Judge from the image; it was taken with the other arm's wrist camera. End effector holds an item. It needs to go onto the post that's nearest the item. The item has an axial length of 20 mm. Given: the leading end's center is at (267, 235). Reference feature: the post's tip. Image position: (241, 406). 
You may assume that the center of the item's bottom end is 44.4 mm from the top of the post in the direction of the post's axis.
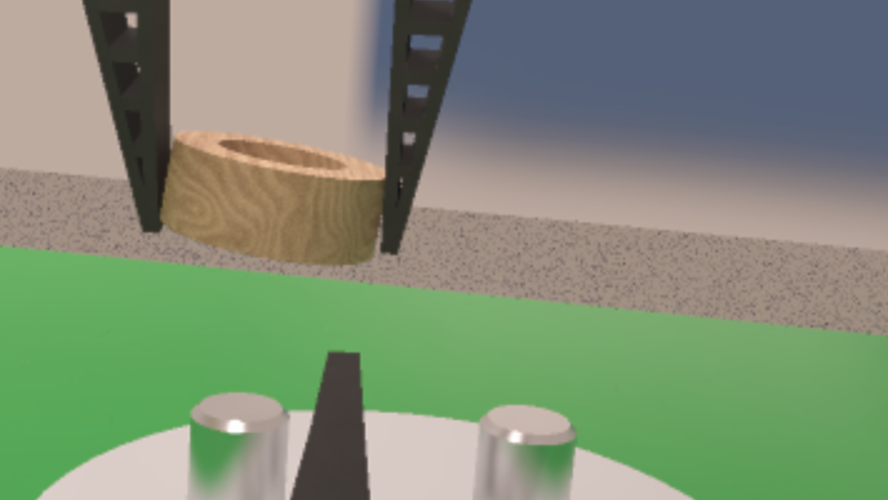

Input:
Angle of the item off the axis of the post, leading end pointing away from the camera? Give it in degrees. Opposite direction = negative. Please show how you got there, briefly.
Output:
If it were straight, the item would be seen about 78° from end-on
It's seen about 79° from end-on
Its tail end leans 79 - 78 = 1° farther from the camera, so its leading end points closer to the camera
Answer: -1
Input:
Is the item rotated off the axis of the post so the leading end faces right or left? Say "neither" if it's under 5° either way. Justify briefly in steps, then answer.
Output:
Leading end at (267, 235)
20 mm back along its center line: (282, 156)
If it were straight, that would be at (272, 154)
The difference has a component of 10.1 px right
At about 4.14 px/mm, that's 10.1 / 4.14 = 2.4 mm
Its tail end leans asin(2.4 / 20) = 7° that way, so its leading end points left
Answer: left
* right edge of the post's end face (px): (282, 408)
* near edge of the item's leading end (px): (267, 259)
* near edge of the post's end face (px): (239, 421)
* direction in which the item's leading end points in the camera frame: [-0.19, 0.97, 0.16]
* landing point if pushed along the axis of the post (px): (257, 407)
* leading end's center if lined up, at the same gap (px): (250, 234)
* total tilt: 7°
